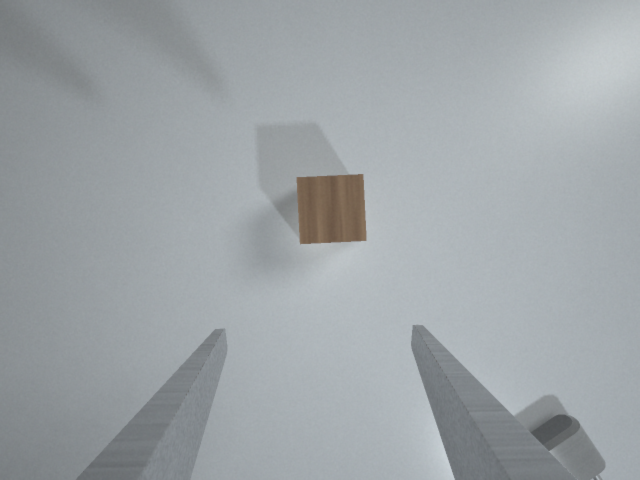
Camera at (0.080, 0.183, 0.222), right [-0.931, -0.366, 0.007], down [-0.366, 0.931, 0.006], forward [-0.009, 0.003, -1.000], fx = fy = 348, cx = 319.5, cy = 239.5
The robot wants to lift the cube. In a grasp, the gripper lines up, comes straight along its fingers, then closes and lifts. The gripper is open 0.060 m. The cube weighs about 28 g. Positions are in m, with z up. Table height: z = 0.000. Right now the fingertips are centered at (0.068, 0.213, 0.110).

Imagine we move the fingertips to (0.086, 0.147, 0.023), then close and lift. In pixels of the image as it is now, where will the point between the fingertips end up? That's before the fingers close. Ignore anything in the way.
(330, 174)

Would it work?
Yes
